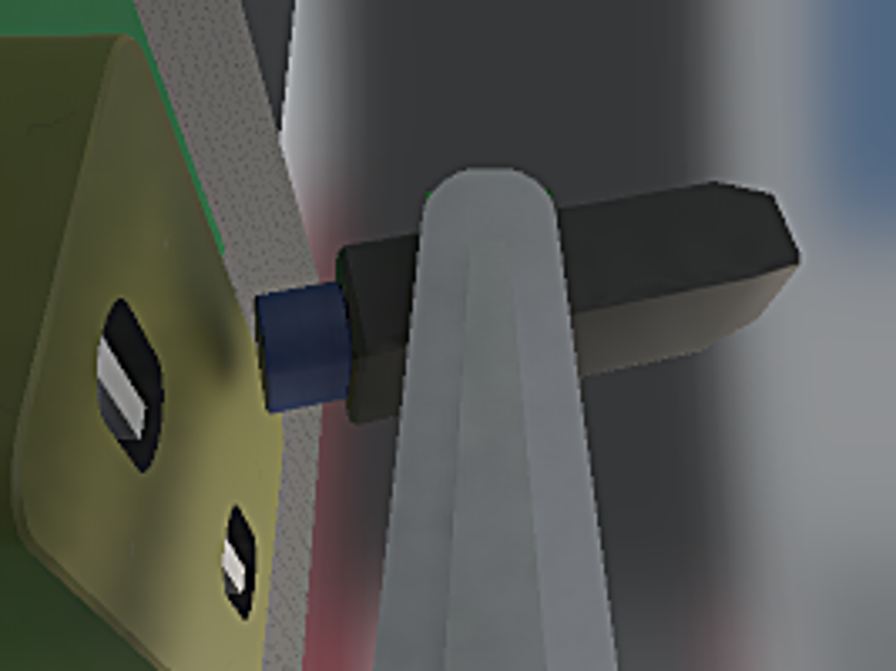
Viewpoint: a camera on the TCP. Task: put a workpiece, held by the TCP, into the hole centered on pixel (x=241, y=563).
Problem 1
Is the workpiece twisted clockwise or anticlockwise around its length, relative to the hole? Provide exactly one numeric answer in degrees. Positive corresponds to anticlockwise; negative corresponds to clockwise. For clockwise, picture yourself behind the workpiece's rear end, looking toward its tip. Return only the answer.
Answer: 3
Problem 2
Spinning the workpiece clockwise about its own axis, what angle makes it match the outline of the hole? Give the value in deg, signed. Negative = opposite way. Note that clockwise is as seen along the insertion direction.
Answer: 3
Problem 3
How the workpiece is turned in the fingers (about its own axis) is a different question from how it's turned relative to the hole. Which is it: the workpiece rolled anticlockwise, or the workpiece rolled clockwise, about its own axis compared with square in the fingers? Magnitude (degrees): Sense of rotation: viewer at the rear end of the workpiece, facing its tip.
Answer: Anticlockwise, 13°
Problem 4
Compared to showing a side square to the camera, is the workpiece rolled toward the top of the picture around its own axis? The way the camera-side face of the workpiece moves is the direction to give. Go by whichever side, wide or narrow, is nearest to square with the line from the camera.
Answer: Yes
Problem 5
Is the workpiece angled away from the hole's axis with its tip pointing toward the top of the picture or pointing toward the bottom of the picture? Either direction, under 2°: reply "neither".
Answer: Down
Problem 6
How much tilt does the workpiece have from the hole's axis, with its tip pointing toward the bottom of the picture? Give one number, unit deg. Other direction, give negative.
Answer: 11
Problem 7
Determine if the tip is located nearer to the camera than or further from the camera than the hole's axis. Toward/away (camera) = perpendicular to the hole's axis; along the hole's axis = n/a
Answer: Nearer
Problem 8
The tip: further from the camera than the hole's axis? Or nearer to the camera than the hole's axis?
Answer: Nearer
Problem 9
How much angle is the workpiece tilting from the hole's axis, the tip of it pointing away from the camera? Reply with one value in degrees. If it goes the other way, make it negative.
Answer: -12
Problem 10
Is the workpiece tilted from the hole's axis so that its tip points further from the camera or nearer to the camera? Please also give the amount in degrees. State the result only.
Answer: Nearer, 12°
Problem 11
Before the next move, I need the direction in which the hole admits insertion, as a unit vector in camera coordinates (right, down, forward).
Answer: [-1.00, 0.01, -0.01]
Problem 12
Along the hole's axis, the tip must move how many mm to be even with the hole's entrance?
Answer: 2.7 mm
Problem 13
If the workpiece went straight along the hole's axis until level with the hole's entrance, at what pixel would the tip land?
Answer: x=227, y=357
